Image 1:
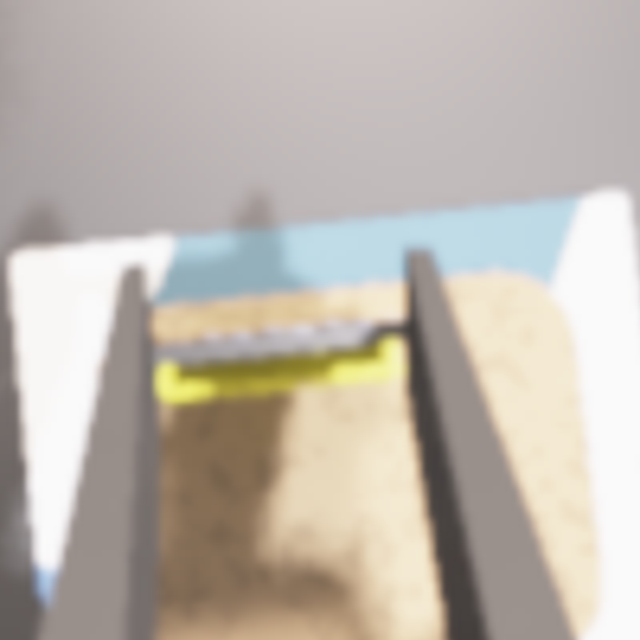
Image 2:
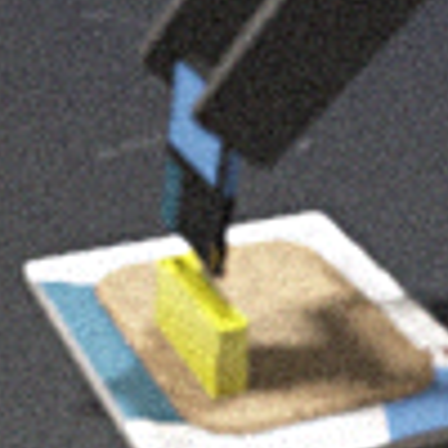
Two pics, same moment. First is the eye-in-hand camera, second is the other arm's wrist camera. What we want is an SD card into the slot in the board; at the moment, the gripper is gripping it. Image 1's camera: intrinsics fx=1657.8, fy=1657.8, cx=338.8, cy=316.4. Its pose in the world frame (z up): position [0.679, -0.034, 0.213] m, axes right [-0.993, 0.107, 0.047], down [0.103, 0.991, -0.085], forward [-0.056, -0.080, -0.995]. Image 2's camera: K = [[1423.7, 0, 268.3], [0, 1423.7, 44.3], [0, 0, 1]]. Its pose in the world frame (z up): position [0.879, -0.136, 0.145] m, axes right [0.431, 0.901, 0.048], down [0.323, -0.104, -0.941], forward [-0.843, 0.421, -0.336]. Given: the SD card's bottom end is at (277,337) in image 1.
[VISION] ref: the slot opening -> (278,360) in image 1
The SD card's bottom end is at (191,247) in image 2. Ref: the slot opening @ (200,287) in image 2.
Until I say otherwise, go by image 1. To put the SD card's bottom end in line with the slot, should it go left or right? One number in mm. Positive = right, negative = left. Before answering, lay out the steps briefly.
Bottom at (277,337), slot at (278,360)
Gap along the axis ≈ 8.2 mm
Pushed straight in, it lands at (276,343)
Its miss has a component of 1.9 px left
Scale that way ≈ 8.57 px/mm
Offset = 1.9 / 8.57 = 0.2 mm
Answer: 0.2
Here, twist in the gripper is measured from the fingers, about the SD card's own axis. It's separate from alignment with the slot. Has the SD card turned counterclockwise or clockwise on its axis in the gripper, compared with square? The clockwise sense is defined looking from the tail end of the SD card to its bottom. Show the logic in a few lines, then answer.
Across its bottom, its midline runs from (170,349) to (383,326)
Square in the fingers, that would run from (169,343) to (384,332)
So it's rolled about 3° counterclockwise
Answer: counterclockwise
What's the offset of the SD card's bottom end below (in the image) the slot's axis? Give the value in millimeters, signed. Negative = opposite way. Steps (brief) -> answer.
Bottom at (277,337), slot at (278,360)
Gap along the axis ≈ 8.2 mm
Pushed straight in, it lands at (276,343)
Its miss has a component of 17.9 px up in the image
Scale that way ≈ 8.55 px/mm
Offset = 17.9 / 8.55 = 2.1 mm
Answer: -2.1
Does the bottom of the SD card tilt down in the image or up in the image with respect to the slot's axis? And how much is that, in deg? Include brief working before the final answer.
Bottom at (277,337)
30 mm back along its center line: (281,342)
If it were straight, that would be at (280,314)
The difference has a component of 27.5 px down in the image
At about 10.63 px/mm, that's 27.5 / 10.63 = 2.6 mm
Its tail end leans asin(2.6 / 30) = 5° that way, so its bottom points up in the image
Answer: up, 5°
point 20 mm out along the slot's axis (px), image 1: (280,349)
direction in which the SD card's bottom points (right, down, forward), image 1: [-0.05, 0.00, 1.00]
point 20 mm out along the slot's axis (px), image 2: (204,184)
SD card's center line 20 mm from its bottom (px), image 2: (204,141)
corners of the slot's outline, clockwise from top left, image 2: (165,256), (182,253), (239,320), (220,324)
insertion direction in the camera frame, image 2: [-0.05, 0.94, 0.34]
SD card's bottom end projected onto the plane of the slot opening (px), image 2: (189,289)
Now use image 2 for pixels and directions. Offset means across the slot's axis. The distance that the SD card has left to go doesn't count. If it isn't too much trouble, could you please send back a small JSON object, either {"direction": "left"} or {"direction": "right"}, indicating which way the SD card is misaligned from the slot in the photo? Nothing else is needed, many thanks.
{"direction": "left"}
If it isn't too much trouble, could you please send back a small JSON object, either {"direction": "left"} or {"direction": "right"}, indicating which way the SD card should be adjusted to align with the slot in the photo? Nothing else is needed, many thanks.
{"direction": "right"}
